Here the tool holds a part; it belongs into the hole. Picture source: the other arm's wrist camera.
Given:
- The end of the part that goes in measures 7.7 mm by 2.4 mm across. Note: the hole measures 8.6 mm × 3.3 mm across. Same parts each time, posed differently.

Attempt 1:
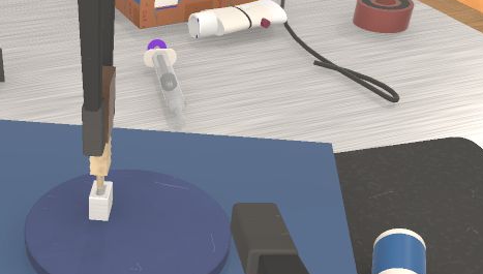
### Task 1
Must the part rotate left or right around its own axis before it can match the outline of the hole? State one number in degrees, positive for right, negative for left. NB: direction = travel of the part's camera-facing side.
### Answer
0
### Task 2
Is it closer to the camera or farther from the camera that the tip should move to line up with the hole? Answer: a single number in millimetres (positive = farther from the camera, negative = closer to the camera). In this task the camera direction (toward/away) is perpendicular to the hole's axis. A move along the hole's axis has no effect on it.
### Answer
0.0
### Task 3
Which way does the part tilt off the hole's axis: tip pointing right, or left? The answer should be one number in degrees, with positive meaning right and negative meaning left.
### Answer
0

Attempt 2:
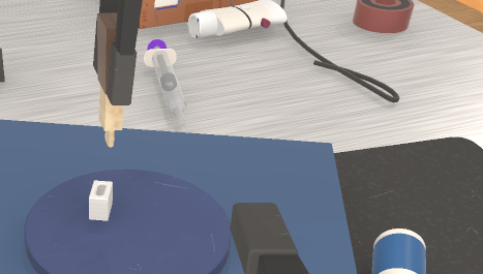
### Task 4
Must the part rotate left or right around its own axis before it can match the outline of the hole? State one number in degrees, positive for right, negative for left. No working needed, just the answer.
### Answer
-20
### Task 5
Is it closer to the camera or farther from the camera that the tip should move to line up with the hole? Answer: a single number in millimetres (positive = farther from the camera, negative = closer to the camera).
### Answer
0.7
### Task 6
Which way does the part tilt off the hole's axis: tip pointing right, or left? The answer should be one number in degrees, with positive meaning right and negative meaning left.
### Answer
-2
